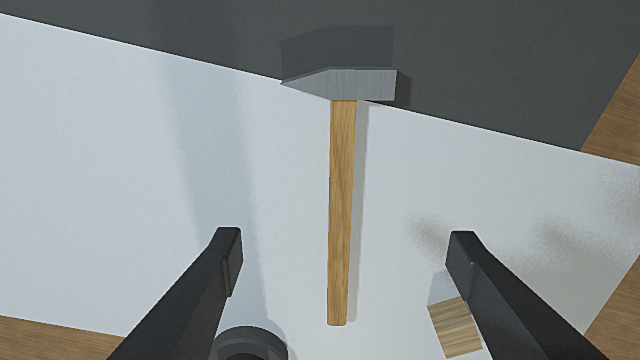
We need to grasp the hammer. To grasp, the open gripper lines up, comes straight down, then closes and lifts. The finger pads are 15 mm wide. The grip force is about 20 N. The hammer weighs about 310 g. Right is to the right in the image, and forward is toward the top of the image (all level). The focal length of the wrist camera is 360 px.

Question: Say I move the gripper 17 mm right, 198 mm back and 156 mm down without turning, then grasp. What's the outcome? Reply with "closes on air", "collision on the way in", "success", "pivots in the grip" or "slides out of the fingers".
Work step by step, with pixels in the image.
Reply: Open fingertips: (305, 322) and (390, 323)
Their height above the table: 13 mm
Way in: clear.
The fingers overlap it by 4 mm from their tips.
Width at the pads: 19 mm
Once gripped, the pads press on it head-on.
Weight: about 310 g
Center of mass: (346, 107), 222 mm horizontally from the middle of where it's gripped
That's more twist than the pads can resist.
Answer: pivots in the grip
